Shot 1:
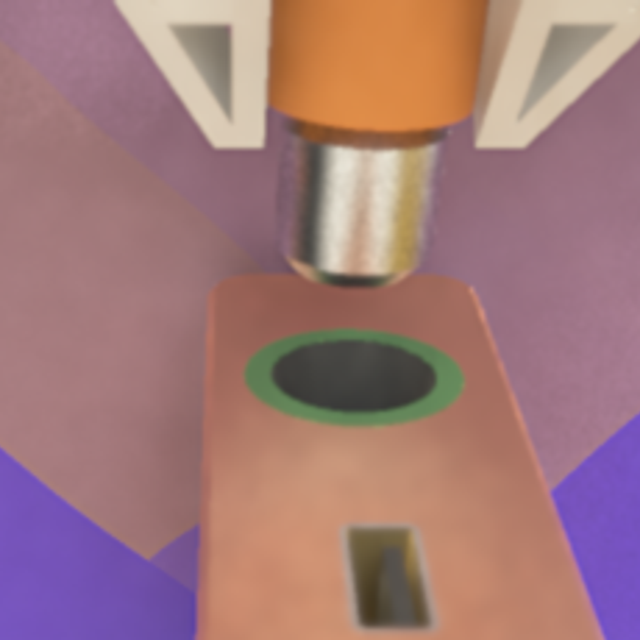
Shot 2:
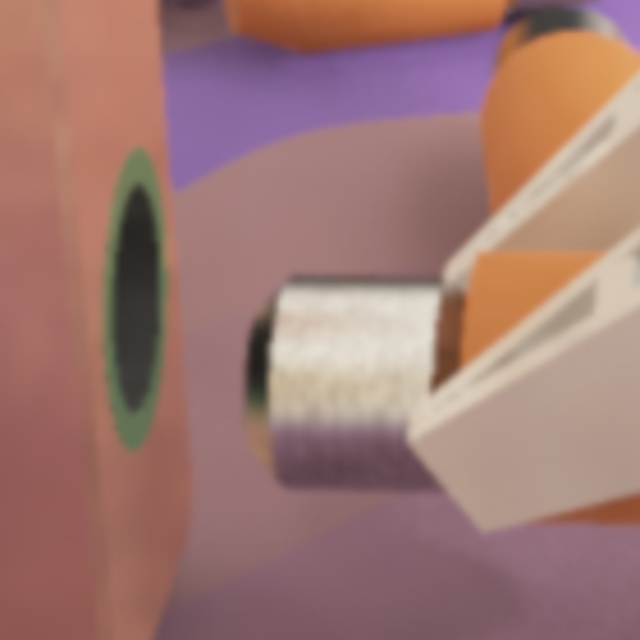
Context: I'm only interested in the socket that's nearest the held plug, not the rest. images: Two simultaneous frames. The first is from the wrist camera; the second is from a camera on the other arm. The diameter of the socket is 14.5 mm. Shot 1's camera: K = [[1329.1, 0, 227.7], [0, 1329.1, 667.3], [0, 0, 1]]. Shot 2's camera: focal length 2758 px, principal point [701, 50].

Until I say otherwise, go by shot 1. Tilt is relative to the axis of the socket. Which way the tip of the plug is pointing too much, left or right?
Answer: It points too much to the left.

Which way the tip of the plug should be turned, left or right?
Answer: It should be turned to the right.

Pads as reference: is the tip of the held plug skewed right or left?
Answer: left

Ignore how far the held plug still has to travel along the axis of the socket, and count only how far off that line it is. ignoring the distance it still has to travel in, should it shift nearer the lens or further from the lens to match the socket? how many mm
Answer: nearer the lens, 5.9 mm

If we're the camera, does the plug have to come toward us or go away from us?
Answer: toward us
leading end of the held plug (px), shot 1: [350, 266]
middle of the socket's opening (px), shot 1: [353, 375]
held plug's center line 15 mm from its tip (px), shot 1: [368, 85]
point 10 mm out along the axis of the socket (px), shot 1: [360, 263]
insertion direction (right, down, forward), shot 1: [0.00, 0.79, 0.62]
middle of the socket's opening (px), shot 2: [136, 298]
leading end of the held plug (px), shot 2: [259, 380]
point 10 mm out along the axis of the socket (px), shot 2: [295, 298]
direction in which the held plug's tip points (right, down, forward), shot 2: [-1.00, -0.01, 0.05]
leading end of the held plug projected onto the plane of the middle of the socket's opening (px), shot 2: [144, 380]
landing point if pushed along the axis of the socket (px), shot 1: [345, 346]
